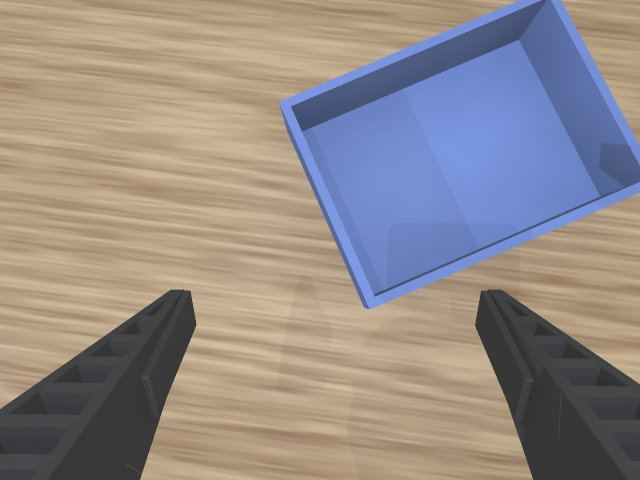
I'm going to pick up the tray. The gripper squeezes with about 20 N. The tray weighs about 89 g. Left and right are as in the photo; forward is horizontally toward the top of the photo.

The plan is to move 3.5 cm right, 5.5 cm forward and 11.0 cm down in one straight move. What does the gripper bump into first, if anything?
The tray

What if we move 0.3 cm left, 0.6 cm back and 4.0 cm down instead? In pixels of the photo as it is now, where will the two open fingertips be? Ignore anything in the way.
(220, 322) and (432, 322)

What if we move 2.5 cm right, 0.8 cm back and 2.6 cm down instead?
(301, 333) and (538, 334)

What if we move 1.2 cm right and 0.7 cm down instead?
(246, 306) and (514, 307)

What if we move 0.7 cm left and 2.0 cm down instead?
(190, 305) and (431, 306)
